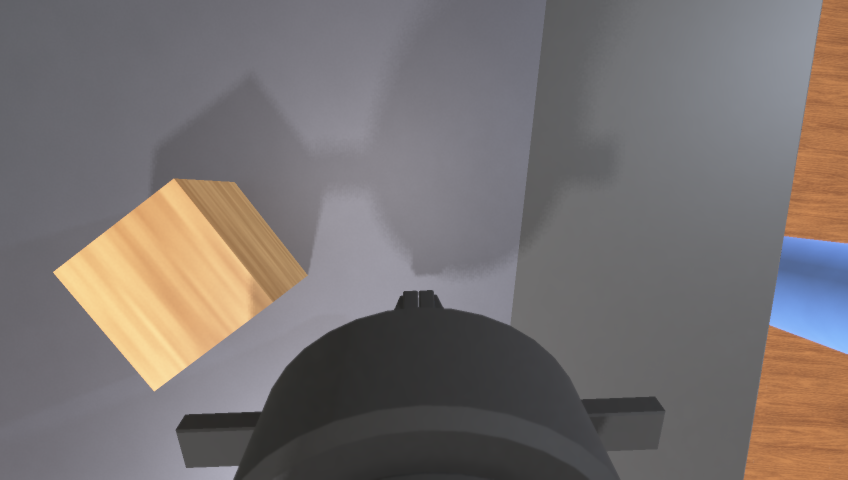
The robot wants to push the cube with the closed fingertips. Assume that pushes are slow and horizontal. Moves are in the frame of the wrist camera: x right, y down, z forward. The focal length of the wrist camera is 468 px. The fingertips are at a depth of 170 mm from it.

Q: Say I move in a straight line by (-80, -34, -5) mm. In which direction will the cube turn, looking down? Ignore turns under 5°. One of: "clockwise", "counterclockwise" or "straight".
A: counterclockwise

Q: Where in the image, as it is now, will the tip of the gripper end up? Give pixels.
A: (191, 211)

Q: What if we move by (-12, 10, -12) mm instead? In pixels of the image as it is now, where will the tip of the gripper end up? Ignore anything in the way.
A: (382, 340)

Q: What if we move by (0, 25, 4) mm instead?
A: (418, 372)

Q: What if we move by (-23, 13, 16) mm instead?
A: (362, 332)
